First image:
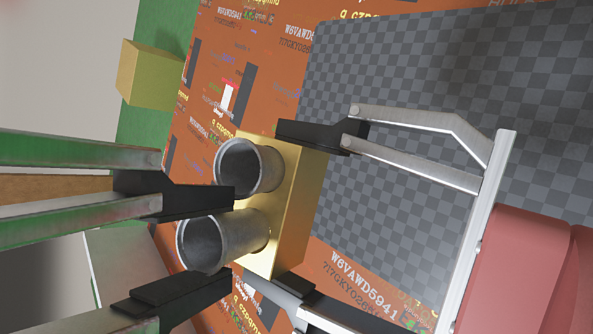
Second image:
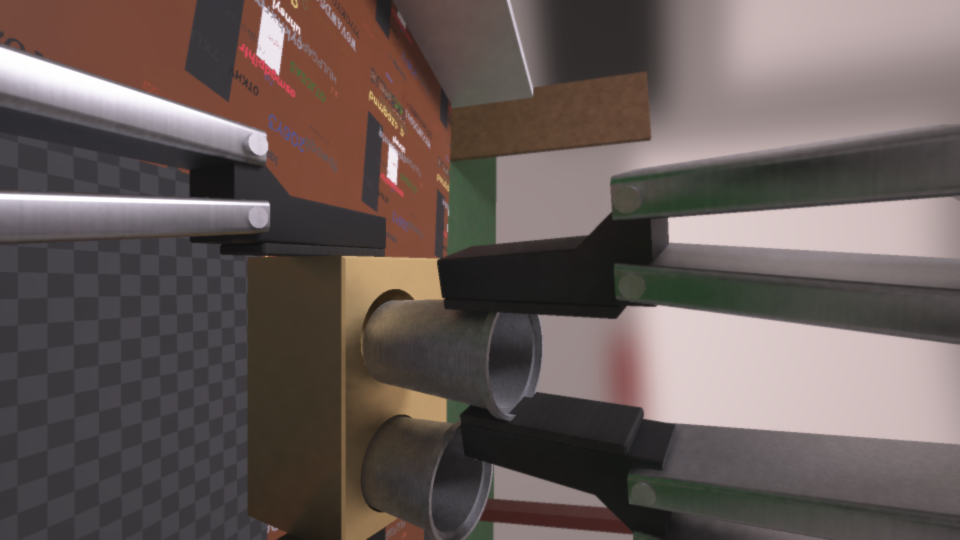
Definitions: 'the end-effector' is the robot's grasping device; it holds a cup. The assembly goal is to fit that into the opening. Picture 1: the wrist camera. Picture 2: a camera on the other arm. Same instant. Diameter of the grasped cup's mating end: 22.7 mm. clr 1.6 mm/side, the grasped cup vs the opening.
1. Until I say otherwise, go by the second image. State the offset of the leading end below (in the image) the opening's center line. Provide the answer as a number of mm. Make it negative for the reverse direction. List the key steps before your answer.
Leading end at (392, 341), opening at (394, 335)
Gap along the axis ≈ 0.1 mm
Pushed straight in, it lands at (391, 341)
Its miss has a component of 6.5 px down in the image
Scale that way ≈ 3.66 px/mm
Offset = 6.5 / 3.66 = 1.8 mm
Answer: 1.8
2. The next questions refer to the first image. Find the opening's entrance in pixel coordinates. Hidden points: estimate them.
(250, 230)
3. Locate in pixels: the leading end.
(252, 228)
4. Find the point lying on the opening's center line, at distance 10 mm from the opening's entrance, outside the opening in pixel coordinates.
(239, 233)
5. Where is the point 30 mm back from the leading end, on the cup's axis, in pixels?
(212, 239)
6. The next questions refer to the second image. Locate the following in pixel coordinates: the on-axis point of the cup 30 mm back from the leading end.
(486, 351)
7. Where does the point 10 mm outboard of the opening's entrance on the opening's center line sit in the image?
(423, 338)
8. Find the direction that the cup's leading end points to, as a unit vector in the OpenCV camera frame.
[-0.86, 0.00, 0.51]
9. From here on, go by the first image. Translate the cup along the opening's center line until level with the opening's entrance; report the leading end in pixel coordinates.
(253, 228)
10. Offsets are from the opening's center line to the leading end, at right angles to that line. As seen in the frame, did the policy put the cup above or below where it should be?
Above
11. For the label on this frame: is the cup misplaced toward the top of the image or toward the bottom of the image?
Top
